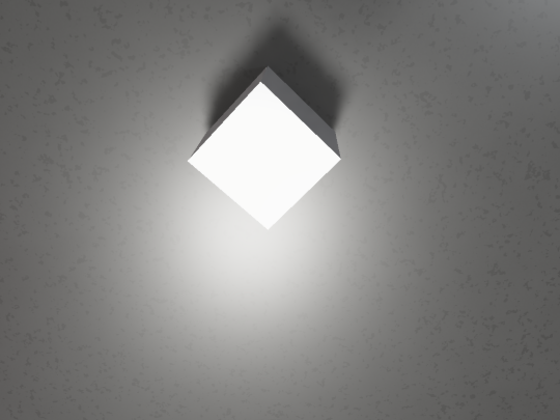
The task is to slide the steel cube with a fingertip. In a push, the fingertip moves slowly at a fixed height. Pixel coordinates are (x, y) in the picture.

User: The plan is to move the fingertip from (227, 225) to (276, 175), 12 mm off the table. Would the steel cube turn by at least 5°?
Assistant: Yes.
